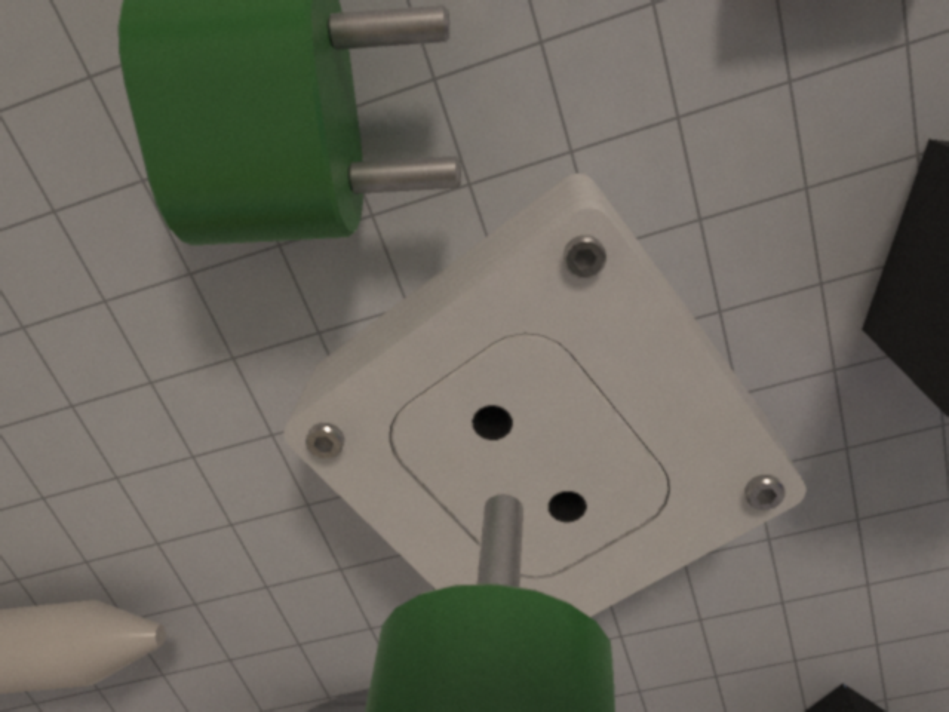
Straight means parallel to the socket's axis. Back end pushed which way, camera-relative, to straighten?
Toward the camera.
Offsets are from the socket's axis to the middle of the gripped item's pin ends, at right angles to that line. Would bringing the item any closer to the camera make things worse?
Yes
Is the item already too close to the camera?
Yes
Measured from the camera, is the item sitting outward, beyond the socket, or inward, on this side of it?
Inward
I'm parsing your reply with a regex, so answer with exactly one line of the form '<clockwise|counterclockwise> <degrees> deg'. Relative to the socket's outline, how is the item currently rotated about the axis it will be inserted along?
clockwise 38 deg
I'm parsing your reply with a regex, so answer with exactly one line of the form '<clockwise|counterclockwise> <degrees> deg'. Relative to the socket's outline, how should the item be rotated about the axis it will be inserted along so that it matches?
counterclockwise 38 deg
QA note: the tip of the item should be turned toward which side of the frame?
Left
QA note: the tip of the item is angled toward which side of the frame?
Right
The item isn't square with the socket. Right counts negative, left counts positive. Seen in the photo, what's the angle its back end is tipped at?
3°
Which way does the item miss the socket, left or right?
left
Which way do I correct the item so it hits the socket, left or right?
right
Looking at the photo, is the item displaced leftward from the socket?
Yes
